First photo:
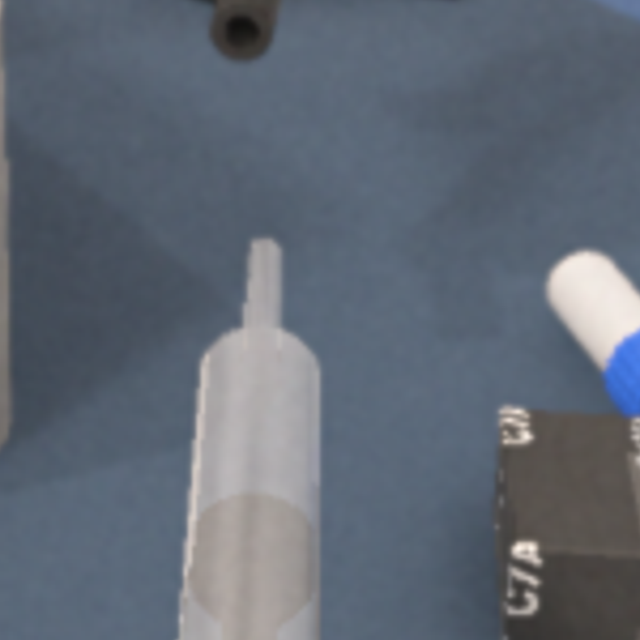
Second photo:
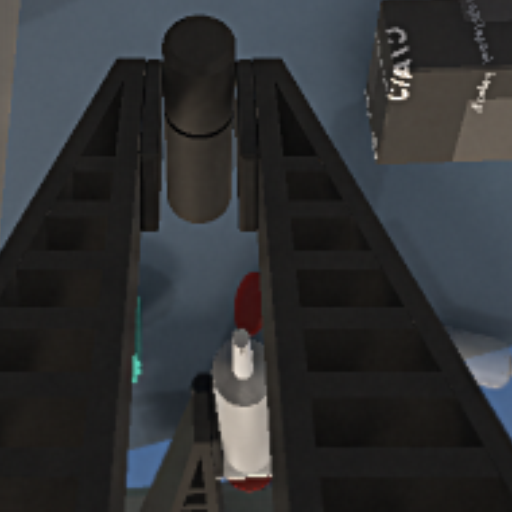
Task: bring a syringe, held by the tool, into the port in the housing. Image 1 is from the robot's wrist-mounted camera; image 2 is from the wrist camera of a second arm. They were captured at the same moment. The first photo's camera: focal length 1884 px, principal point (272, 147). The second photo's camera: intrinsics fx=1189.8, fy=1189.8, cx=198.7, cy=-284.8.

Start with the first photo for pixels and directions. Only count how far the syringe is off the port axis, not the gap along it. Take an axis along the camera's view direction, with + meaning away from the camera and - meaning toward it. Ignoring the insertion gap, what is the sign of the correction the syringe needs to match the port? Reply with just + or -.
-
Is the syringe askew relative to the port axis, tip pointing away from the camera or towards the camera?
Towards
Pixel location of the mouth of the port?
(241, 32)
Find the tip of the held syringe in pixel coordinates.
(264, 249)
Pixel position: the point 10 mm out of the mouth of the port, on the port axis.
(235, 52)
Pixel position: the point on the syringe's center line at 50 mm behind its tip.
(253, 537)
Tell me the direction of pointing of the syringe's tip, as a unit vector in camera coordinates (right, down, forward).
[0.02, -0.50, 0.87]
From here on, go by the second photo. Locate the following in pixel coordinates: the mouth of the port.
(199, 194)
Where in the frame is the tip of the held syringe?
(241, 338)
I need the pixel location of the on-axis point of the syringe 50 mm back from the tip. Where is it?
(245, 400)
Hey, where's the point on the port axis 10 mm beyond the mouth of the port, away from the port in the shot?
(199, 228)
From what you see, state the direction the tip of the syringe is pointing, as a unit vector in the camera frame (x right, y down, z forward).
[-0.04, -0.66, -0.75]
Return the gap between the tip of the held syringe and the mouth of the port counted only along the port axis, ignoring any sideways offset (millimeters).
64.3 mm
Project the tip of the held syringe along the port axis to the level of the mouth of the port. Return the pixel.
(250, 149)
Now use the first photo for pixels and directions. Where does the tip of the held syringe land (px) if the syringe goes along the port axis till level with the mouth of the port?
(294, 79)
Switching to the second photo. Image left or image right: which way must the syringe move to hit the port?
Image left
